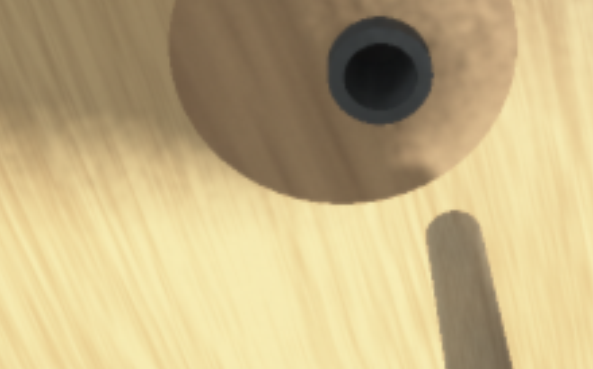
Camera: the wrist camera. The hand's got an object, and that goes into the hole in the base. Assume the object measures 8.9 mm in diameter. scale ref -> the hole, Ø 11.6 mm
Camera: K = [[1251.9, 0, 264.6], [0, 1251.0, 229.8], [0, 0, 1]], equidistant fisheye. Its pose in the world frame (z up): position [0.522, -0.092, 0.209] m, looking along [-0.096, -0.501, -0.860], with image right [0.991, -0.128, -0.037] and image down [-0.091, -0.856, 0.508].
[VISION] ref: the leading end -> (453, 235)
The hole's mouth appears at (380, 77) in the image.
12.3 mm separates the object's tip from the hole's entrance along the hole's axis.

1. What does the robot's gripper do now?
Shift the object 0.8 cm left and 2.3 cm towards the camera. Then push it straight in.
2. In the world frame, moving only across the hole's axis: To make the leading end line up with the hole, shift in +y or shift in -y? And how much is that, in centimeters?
+y, 2.2 cm
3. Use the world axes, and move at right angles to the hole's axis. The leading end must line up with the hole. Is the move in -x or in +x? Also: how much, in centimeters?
-x, 0.9 cm
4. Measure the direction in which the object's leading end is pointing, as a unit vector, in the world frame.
[-0.01, 0.00, -1.00]
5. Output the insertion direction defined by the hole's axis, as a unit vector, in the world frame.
[0.00, 0.00, -1.00]
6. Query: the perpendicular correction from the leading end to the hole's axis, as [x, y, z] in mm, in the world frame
[-9.0, 22.4, 0.0]
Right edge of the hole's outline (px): (417, 71)
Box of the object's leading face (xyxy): [425, 210, 481, 259]
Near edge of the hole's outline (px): (374, 43)
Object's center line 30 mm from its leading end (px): (475, 347)
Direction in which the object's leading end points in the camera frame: [0.03, -0.51, 0.86]
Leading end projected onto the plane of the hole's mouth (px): (446, 196)
